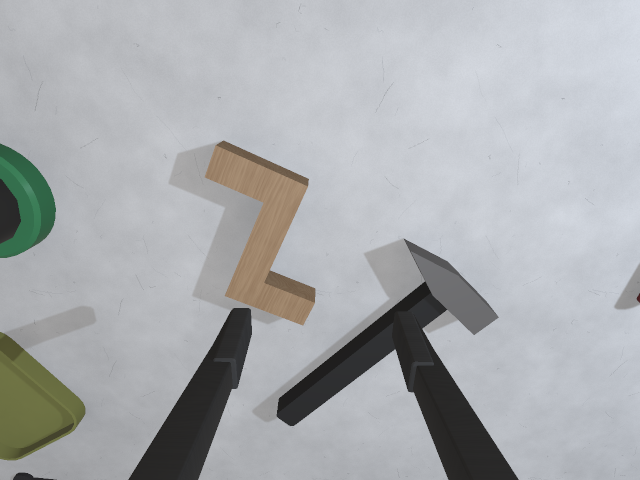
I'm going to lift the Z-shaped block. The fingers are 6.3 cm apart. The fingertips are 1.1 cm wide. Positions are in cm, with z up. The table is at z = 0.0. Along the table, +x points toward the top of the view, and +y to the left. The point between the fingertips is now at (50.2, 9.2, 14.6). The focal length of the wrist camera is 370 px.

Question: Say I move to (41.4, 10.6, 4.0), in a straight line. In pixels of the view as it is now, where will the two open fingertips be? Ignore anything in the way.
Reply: (264, 335) and (342, 336)

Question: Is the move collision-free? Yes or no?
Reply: Yes

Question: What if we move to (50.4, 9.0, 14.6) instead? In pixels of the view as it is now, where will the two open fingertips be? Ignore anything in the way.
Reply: (256, 317) and (398, 320)

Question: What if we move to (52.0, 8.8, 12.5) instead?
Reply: (265, 262) and (396, 265)

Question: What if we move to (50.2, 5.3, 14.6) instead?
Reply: (341, 321) and (481, 324)

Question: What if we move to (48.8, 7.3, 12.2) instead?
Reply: (297, 316) and (418, 319)
